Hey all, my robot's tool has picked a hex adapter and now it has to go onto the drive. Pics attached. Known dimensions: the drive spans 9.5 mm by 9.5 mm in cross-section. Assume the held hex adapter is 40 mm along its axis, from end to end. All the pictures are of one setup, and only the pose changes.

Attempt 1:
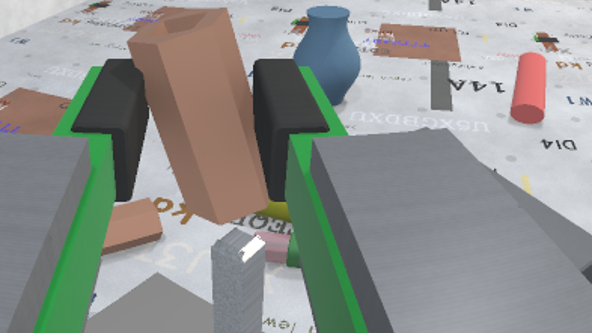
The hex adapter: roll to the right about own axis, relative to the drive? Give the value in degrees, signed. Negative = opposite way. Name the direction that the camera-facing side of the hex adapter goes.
22.7
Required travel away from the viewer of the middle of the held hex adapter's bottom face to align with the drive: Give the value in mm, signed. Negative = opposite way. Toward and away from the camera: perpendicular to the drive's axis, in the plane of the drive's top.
1.4
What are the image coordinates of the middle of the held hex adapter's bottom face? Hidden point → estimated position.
(232, 196)

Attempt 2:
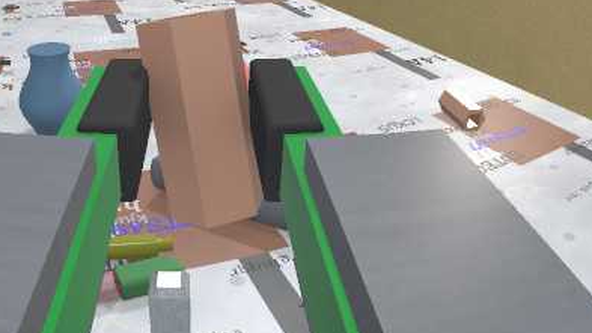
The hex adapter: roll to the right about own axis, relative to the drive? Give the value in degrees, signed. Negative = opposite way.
-14.2
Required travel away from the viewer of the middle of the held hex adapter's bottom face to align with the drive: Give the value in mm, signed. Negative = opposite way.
3.9
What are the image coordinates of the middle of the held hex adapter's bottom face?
(219, 208)

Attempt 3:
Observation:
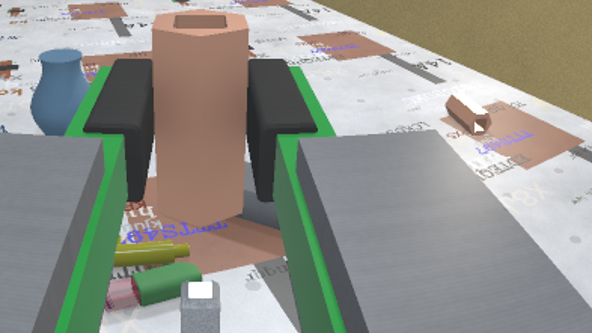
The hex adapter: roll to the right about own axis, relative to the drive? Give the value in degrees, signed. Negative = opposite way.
0.0
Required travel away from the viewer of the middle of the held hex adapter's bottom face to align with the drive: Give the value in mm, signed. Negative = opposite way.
0.0
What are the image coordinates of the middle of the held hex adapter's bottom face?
(200, 200)

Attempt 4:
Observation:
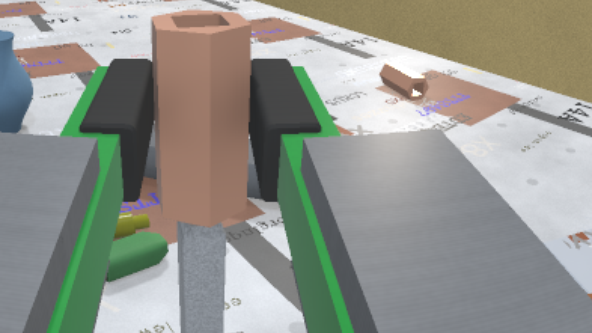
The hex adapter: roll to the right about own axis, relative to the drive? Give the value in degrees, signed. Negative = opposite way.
0.0
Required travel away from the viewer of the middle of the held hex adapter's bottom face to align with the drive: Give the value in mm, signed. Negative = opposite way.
0.0
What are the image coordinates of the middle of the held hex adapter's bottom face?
(200, 202)

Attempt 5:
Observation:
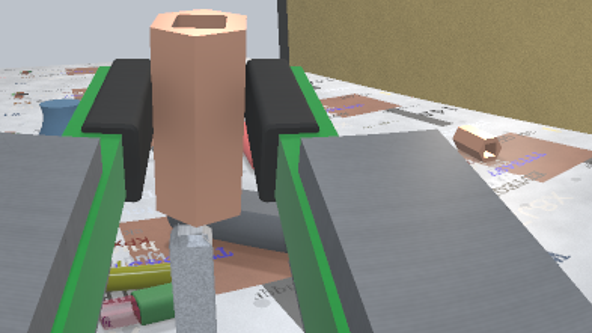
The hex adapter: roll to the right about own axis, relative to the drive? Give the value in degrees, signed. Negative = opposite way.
-5.0
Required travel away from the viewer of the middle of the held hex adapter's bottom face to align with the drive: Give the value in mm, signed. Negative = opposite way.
2.6
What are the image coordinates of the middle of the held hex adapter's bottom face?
(200, 200)
